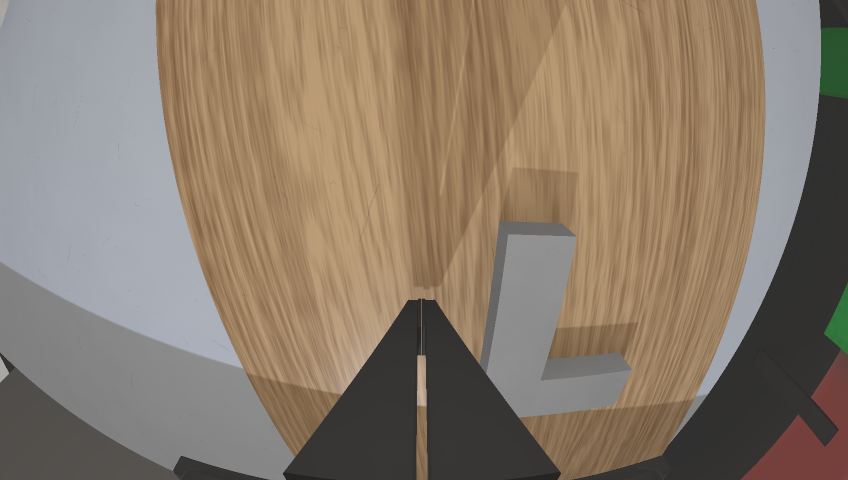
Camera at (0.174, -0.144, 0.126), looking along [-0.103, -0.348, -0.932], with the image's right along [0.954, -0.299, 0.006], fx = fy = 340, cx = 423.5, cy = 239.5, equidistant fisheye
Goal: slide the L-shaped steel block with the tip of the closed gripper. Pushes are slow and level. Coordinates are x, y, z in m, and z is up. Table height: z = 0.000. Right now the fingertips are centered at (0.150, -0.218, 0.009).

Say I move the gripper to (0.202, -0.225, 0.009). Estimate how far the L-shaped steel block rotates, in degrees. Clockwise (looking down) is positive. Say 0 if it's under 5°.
23

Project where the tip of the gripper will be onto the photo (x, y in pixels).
(544, 292)
